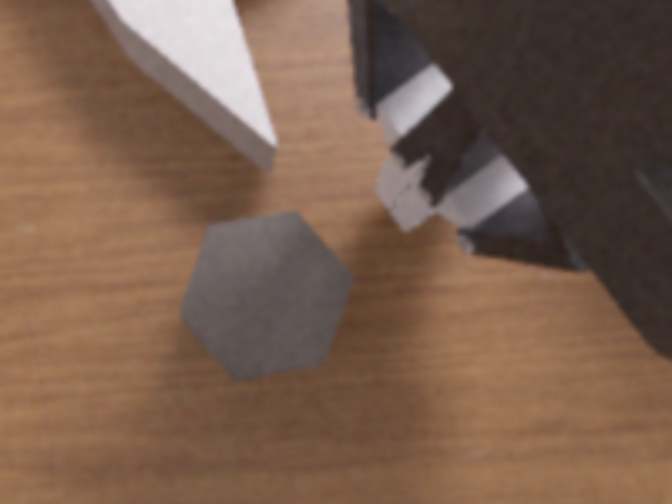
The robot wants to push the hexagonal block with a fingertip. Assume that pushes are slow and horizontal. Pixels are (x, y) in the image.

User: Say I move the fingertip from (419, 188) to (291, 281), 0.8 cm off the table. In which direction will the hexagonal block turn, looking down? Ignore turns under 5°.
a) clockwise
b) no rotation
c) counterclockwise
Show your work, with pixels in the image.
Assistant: In the image, it goes mostly left.
The center of mass is at (264, 299).
The push's line passes through the center of mass.
Pushing left, through the center of mass, slides it with almost no turn.
Answer: b
